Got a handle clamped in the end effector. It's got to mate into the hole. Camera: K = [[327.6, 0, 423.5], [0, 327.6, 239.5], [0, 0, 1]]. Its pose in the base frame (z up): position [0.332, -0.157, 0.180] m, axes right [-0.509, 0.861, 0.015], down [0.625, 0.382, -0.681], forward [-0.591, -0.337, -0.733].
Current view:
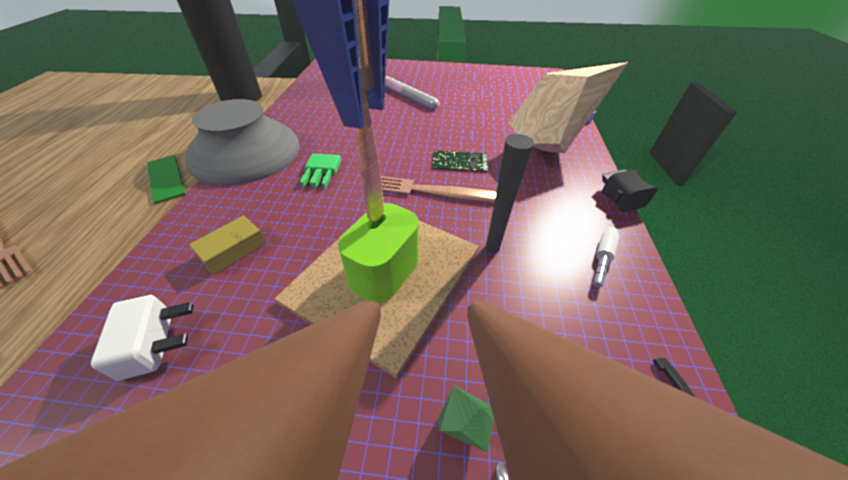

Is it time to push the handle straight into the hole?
Yes. It's lined up and straight, so slide it straight in.

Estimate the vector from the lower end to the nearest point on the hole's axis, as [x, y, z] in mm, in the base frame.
[0.0, -0.5, 0.0]

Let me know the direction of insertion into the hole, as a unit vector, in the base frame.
[0.00, 0.00, -1.00]

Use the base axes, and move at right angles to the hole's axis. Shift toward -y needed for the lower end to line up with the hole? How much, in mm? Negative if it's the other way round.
+0.5

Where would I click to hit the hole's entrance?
(376, 220)

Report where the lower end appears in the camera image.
(376, 217)

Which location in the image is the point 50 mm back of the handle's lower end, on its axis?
(367, 147)

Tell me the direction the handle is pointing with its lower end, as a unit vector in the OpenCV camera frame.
[-0.01, 0.68, 0.74]

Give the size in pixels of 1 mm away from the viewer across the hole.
1.1

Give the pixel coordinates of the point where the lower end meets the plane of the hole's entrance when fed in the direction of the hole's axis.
(376, 221)

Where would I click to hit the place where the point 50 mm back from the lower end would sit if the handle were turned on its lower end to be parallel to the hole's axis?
(367, 147)
